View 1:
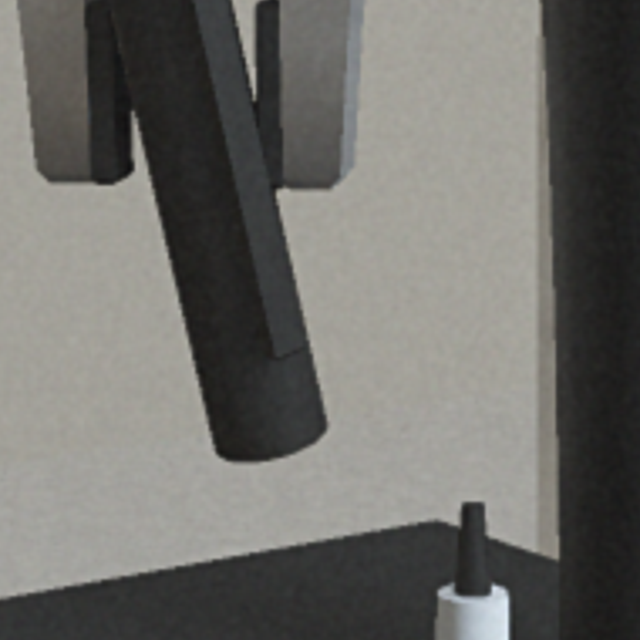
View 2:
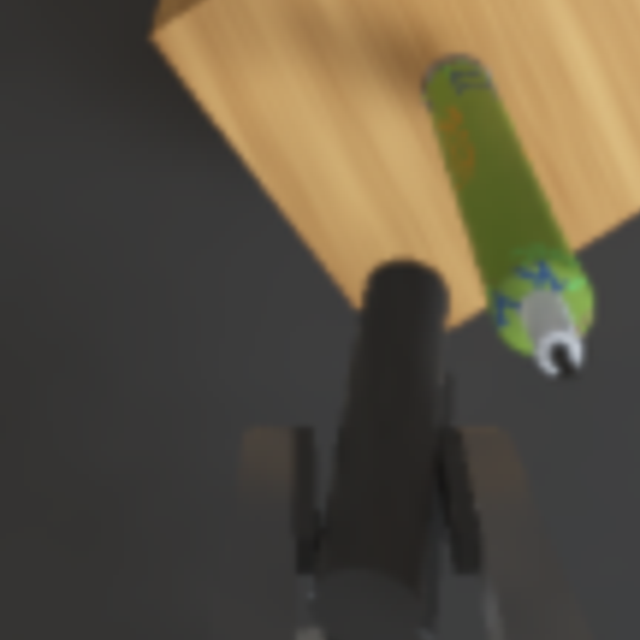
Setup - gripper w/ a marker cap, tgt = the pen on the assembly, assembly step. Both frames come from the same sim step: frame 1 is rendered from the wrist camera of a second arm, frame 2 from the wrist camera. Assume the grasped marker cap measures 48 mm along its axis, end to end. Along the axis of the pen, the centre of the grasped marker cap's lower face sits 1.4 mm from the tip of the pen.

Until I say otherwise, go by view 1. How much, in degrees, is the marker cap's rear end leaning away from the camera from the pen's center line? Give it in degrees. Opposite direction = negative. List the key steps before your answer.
If it were straight, the marker cap would be seen about 78° from end-on
It's seen about 70° from end-on
Its rear end leans 78 - 70 = 8° towards the camera, so its leading end points away from the camera
Answer: -8

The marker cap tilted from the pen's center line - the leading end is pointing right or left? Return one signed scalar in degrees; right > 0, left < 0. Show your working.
Leading end at [272, 440]
30 mm back along its center line: [201, 133]
If it were straight, that would be at [271, 119]
The difference has a component of 67.9 px left
At about 10.88 px/mm, that's 67.9 / 10.88 = 6.2 mm
Its rear end leans asin(6.2 / 30) = 12° that way, so its leading end points right
Answer: 12

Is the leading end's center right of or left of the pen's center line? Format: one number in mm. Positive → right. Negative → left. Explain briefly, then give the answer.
Leading end at [272, 440], pen at [472, 504]
Gap along the axis ≈ 1.4 mm
Pushed straight on, it lands at [272, 455]
Its miss has a component of 200.3 px left
Scale that way ≈ 11.19 px/mm
Offset = 200.3 / 11.19 = 17.9 mm
Answer: -17.9

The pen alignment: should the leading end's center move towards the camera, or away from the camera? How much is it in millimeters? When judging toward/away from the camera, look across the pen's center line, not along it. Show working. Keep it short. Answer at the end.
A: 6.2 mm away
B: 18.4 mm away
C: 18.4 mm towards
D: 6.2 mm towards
View 1: leading end at [272, 440], pen at [472, 504]
View 2: leading end at [407, 291], pen at [570, 383]
Let g be the gap along the axis, d the offset away from view 1's camera, and s the offset to the right in view 1
s ≈ -17.9 mm
In view 1 it looks 5.6 mm out along the axis: 0.97 g + 0.24 d + 0.01 s = 5.6
In view 2 it looks -16.6 mm out along the axis: 0.55 g - 0.83 d + 0.12 s = -16.6
Solving: g = 1.4 mm, d = 18.4 mm
Answer: C

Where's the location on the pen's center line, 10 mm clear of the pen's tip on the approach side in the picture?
[473, 387]

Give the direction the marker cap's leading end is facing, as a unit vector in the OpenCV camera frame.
[0.21, 0.96, 0.18]

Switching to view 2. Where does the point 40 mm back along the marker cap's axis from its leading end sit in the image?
[374, 544]

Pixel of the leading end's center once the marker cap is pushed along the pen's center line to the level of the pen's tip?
[405, 286]
